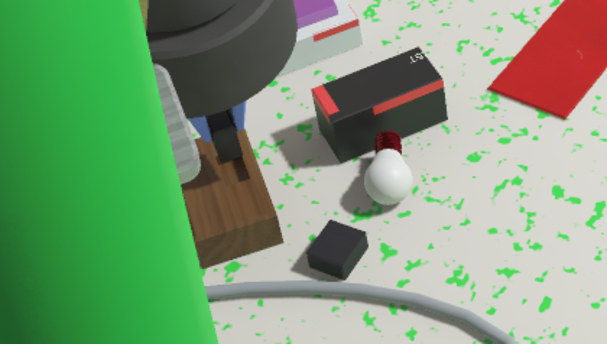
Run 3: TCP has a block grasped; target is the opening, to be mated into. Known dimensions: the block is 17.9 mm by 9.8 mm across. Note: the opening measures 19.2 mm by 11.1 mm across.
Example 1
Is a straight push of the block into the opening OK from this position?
No. Swing the block's tail end 7° away from the viewer, pivoting on its bottom. Turn it 3° clockwise, as seen from its tail end. Then guide it straight in.
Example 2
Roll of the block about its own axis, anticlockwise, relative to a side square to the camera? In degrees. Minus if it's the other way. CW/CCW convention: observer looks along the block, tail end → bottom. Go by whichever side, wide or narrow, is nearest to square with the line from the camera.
+5
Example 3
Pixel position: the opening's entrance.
(232, 167)
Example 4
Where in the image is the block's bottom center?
(226, 145)
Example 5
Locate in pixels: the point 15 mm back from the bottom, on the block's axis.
(219, 124)
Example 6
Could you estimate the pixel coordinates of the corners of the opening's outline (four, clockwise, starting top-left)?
(215, 156), (239, 149), (250, 178), (225, 186)
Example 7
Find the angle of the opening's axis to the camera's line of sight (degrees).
45°
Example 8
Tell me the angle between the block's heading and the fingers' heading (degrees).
0°
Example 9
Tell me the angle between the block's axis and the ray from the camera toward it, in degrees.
39°
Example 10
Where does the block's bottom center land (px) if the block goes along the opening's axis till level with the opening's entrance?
(232, 167)
